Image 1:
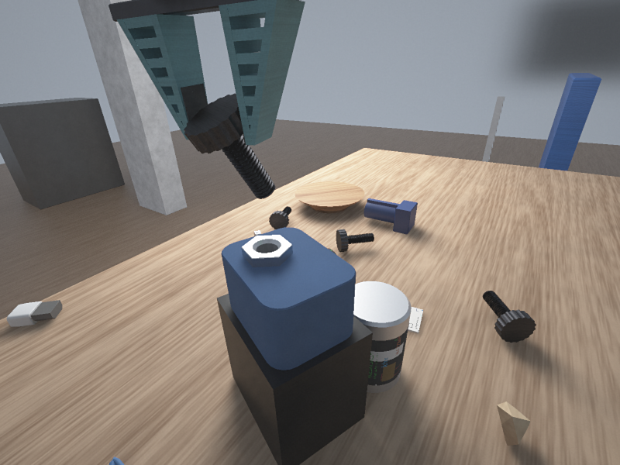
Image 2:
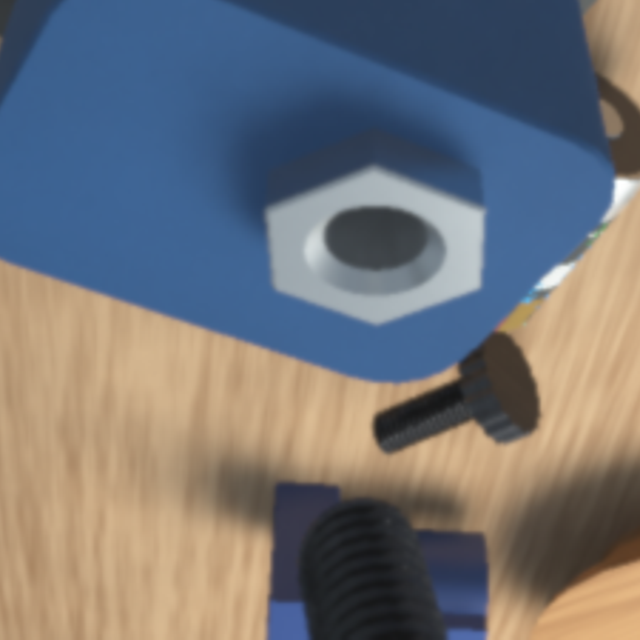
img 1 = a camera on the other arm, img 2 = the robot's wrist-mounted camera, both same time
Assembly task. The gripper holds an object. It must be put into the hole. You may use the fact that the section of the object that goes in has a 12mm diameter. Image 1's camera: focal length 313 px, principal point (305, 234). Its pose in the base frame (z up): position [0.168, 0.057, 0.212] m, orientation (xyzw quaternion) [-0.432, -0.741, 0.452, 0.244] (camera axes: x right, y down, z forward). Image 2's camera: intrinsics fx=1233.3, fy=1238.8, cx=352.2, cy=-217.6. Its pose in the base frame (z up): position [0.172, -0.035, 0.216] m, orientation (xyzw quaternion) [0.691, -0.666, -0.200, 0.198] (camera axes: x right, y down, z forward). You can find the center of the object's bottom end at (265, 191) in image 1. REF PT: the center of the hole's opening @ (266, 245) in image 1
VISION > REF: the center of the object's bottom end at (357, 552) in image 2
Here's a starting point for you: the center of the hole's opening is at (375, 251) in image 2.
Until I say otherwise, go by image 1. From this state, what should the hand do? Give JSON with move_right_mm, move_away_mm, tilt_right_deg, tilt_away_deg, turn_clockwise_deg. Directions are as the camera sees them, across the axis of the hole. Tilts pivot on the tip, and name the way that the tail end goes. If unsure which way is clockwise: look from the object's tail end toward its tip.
{"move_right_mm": -2.2, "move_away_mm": 0.0, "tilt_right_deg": 24, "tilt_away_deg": 16, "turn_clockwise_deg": 0}
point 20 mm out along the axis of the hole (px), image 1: (263, 213)
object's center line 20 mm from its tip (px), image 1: (245, 161)
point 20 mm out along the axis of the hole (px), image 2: (376, 419)
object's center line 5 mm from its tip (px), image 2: (366, 591)
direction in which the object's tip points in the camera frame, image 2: [-0.16, -0.09, 0.98]
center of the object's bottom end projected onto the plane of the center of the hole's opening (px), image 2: (360, 259)
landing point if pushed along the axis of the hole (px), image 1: (270, 245)
